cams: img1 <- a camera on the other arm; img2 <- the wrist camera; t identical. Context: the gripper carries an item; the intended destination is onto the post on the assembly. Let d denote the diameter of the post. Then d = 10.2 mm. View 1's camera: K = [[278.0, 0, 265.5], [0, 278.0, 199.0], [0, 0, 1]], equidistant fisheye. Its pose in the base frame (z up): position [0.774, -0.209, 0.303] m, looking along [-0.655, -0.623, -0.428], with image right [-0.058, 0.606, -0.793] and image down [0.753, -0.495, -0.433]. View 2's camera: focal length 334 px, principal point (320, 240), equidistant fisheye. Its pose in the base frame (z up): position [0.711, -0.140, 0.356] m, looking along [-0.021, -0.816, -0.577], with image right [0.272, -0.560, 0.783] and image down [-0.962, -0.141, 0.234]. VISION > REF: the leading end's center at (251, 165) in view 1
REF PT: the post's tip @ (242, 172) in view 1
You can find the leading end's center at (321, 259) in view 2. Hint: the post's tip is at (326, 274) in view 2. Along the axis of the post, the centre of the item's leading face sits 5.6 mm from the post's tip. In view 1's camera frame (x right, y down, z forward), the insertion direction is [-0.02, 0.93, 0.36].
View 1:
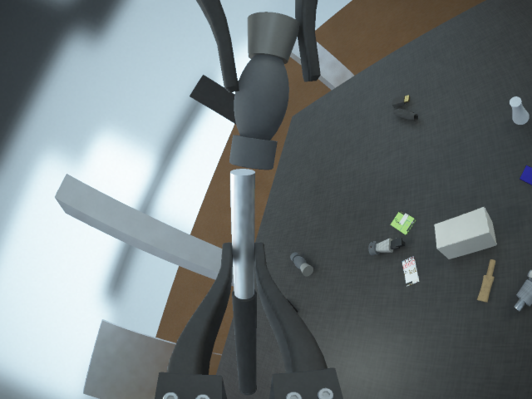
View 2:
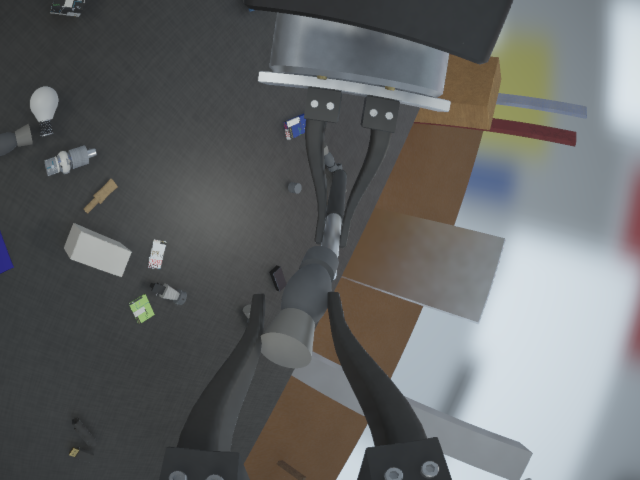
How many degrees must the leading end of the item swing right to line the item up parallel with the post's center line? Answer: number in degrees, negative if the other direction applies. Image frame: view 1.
8
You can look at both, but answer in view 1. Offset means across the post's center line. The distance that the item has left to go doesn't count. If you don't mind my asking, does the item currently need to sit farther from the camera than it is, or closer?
farther
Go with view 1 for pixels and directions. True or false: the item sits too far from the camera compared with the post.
False
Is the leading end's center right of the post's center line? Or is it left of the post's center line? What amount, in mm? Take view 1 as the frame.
3.3 mm right
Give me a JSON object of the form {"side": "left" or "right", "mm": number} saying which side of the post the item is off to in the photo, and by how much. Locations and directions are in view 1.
{"side": "right", "mm": 3.3}
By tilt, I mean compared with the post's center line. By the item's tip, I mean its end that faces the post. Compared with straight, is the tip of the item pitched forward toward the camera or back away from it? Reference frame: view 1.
The tip is pitched forward toward the camera.
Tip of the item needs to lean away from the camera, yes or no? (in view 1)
Yes
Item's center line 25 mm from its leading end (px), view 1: (261, 97)
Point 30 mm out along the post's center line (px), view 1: (243, 97)
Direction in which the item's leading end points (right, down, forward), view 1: [-0.15, 0.96, 0.24]
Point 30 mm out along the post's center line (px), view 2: (320, 313)
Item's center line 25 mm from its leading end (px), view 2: (307, 296)
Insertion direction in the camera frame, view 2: [0.10, -0.48, 0.87]
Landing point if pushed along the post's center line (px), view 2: (323, 253)
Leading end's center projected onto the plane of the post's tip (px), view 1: (251, 180)
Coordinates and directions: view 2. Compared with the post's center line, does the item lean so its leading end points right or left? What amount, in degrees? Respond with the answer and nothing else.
8° right
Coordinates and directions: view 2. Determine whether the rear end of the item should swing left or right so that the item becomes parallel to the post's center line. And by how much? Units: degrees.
8° right
